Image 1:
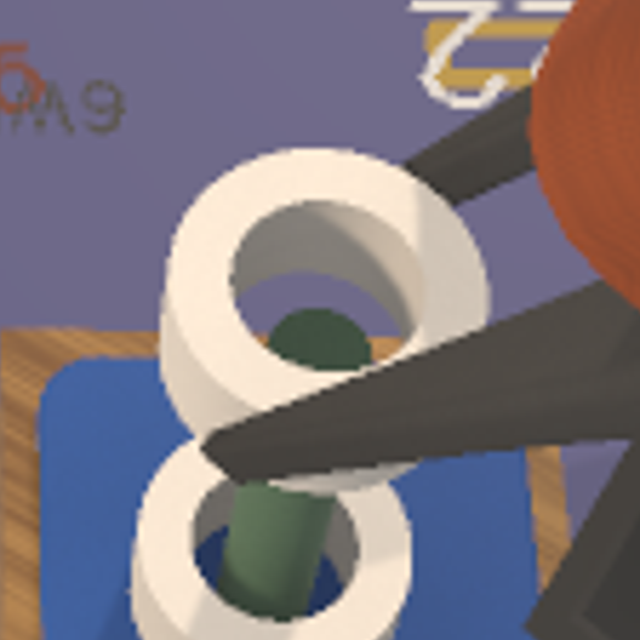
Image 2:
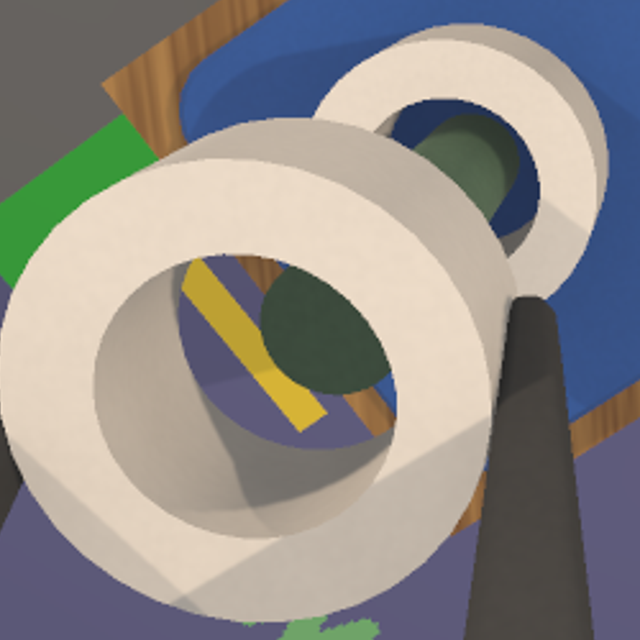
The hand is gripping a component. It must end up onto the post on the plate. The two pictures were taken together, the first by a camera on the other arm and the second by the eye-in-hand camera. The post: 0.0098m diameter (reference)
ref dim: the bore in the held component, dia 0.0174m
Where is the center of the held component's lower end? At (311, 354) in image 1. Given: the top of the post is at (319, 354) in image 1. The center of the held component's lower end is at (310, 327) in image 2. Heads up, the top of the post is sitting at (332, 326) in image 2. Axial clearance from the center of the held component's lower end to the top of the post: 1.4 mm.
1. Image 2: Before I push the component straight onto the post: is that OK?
Yes. It's lined up and straight, so slide it straight on.
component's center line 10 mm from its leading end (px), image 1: (322, 305)
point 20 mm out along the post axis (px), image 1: (343, 252)
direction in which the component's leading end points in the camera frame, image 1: [0.07, 0.56, 0.82]
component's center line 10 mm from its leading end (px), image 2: (265, 377)
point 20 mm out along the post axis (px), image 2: (241, 435)
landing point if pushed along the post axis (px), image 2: (315, 321)
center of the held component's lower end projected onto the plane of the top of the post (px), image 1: (309, 361)

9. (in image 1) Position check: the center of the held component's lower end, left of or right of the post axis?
left

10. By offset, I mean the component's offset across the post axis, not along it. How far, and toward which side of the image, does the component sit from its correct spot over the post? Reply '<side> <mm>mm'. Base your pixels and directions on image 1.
left 1mm
